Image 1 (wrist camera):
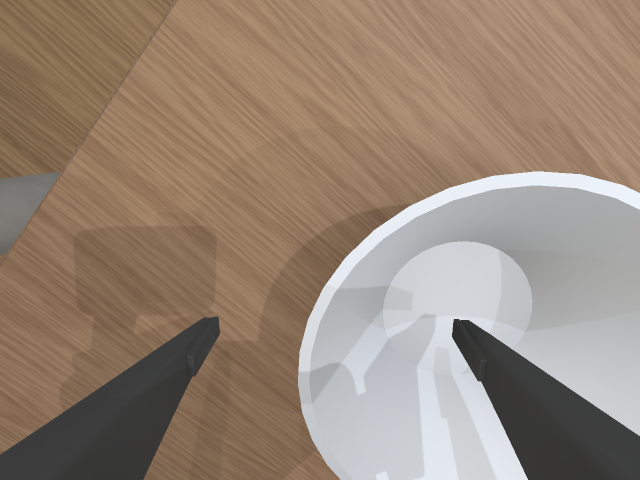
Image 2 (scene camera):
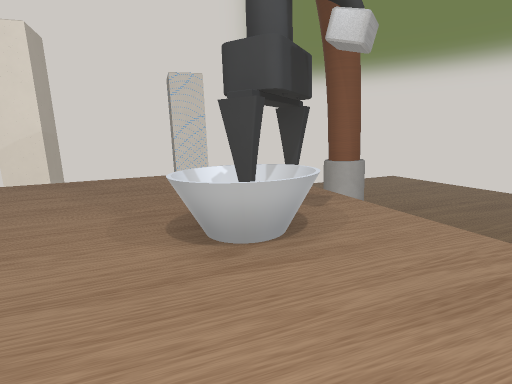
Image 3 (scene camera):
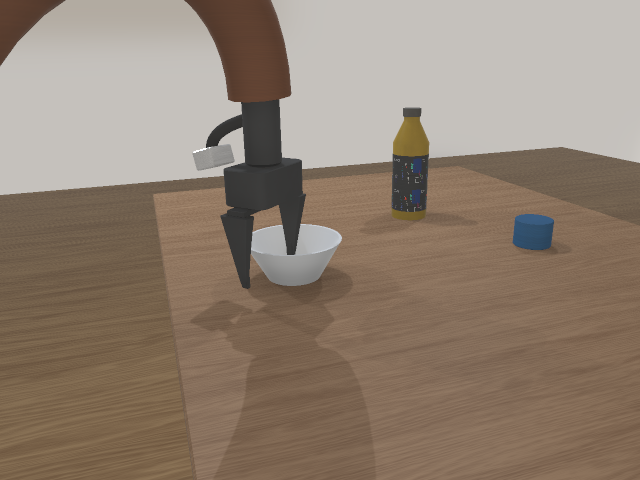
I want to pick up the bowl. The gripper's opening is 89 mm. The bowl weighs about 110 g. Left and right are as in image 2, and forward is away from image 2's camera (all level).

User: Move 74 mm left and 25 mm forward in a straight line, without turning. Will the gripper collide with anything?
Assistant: Yes.
